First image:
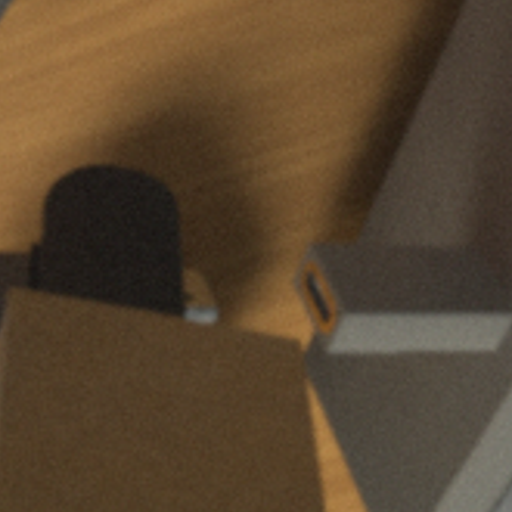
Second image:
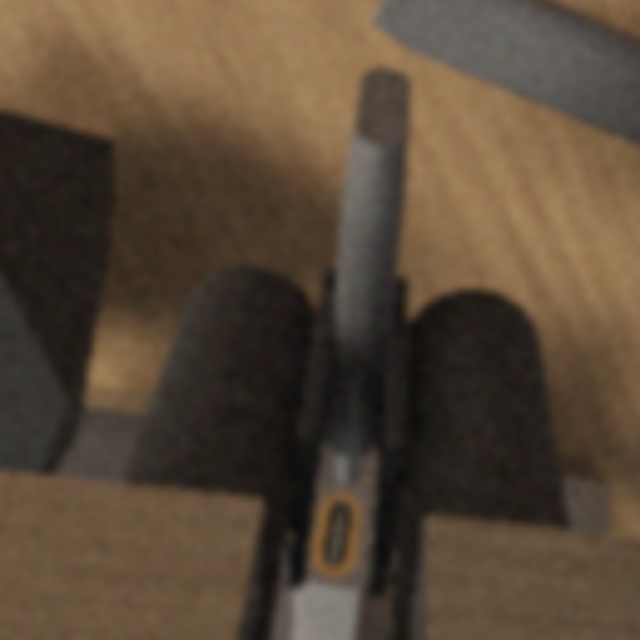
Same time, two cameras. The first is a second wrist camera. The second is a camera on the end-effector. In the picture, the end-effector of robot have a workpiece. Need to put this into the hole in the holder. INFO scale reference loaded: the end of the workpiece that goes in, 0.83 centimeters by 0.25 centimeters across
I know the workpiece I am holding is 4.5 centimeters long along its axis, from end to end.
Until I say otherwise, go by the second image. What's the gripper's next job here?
Twist the workpiece 3° clockwise, as seen from its tail end. Then push it straight in.
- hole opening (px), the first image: [318, 296]
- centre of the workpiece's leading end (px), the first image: [206, 295]
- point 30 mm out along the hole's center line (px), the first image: [93, 295]
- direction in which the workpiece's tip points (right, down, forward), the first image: [0.95, 0.01, 0.31]
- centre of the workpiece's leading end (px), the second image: [349, 452]
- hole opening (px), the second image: [337, 533]
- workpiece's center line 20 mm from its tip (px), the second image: [362, 321]
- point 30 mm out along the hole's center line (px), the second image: [355, 358]
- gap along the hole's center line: 15.7 mm
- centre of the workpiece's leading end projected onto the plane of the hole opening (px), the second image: [341, 537]
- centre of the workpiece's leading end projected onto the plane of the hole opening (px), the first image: [320, 296]
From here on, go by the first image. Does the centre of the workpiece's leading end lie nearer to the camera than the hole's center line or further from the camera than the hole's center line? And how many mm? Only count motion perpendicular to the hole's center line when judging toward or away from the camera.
0.6 mm nearer
